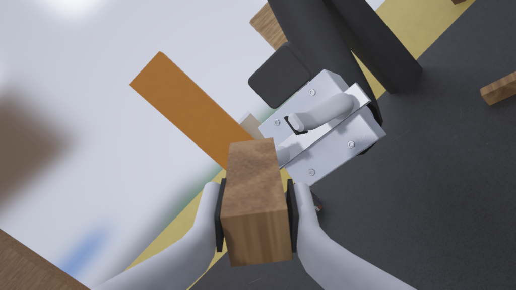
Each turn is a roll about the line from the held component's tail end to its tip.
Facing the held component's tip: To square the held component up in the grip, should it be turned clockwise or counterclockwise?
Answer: counterclockwise
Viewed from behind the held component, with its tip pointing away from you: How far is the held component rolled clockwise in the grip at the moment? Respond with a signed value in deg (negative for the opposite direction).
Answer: -8
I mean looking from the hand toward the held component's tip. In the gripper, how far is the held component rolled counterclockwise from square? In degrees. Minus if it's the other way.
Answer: 8
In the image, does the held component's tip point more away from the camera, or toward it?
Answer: away
